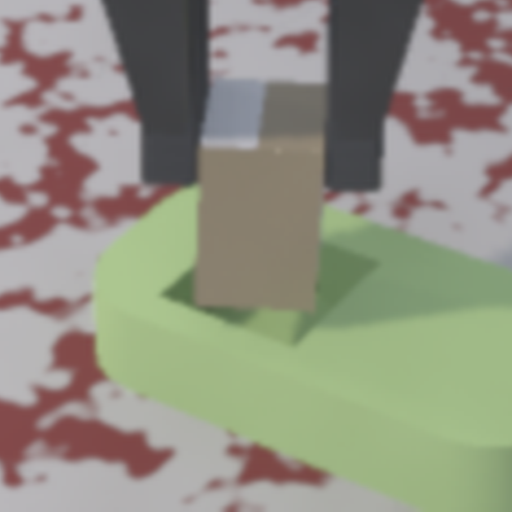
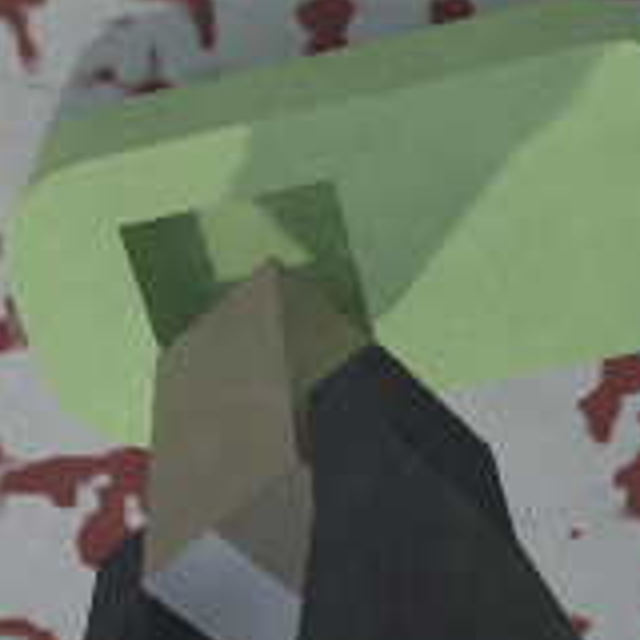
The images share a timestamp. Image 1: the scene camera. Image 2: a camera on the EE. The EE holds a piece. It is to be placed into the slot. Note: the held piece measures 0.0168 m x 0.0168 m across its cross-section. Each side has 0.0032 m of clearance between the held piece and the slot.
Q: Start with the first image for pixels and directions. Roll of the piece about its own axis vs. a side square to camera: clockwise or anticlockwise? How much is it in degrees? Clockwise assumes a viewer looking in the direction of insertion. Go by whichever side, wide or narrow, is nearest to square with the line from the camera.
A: Clockwise, 3 degrees

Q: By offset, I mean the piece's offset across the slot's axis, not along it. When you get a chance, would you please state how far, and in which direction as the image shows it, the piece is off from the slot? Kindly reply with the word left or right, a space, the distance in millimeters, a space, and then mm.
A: left 1.7 mm

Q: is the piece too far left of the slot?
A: yes

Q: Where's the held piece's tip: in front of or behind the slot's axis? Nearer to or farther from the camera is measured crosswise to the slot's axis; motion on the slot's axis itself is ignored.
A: In front

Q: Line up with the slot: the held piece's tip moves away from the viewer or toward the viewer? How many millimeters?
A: Away, 4.0 mm

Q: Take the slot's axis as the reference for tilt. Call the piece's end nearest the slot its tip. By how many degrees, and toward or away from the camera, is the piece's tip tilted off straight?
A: 2 degrees, away from the camera.

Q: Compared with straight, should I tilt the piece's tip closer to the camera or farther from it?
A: Closer to the camera.

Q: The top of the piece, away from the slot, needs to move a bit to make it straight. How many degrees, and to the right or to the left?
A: 3° to the left

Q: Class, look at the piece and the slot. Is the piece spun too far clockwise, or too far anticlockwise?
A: anticlockwise

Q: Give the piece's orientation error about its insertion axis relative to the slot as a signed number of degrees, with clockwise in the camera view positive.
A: -30°
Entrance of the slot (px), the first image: (271, 278)
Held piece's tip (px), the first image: (259, 270)
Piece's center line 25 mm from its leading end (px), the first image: (266, 119)
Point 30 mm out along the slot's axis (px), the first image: (269, 94)
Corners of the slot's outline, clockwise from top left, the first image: (158, 295), (250, 215), (381, 262), (293, 347)
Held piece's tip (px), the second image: (270, 354)
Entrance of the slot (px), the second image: (252, 295)
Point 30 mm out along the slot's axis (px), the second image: (248, 545)
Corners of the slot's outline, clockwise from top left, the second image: (117, 226), (333, 178), (382, 361), (178, 404)
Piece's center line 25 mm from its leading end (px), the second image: (292, 571)
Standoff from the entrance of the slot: 4.2 mm
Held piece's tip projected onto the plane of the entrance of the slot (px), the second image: (270, 327)
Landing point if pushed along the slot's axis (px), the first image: (259, 296)

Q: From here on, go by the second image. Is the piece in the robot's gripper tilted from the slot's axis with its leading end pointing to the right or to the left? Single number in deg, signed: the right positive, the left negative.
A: -4

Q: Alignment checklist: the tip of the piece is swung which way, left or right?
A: left

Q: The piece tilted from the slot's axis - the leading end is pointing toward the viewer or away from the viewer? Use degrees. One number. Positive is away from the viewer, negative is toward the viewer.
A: 1

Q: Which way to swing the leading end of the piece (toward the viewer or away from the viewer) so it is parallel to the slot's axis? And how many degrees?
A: Toward, 1 degree
